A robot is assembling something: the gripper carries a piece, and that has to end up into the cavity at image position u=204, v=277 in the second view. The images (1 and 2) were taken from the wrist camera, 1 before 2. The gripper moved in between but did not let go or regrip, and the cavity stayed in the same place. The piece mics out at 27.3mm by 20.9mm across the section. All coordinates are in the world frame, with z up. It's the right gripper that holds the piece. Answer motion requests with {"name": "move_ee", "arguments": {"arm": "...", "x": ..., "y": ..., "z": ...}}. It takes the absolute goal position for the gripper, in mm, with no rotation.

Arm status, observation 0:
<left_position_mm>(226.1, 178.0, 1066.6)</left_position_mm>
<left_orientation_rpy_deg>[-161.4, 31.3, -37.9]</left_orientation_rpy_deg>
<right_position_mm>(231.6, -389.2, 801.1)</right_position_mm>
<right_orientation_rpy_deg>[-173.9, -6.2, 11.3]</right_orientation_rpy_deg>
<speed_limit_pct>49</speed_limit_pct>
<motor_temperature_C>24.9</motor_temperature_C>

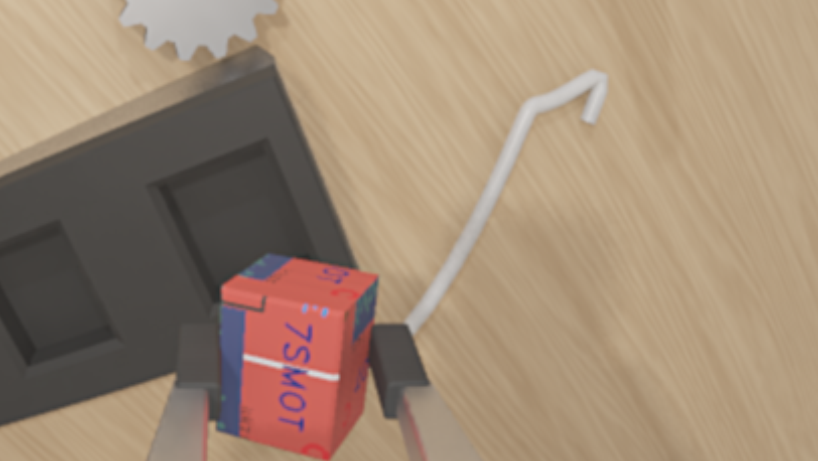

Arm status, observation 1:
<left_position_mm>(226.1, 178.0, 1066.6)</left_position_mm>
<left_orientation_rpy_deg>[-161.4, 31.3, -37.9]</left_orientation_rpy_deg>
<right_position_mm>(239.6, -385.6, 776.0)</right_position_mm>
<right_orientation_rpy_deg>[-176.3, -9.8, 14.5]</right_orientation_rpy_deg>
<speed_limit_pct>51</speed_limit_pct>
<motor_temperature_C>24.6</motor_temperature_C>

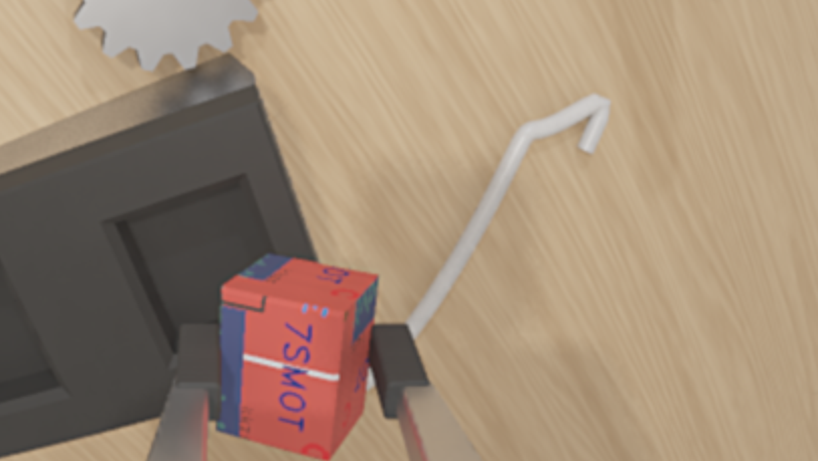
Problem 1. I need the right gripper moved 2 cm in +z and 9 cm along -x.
{"name": "move_ee", "arguments": {"arm": "right", "x": 149.6, "y": -385.6, "z": 796.0}}
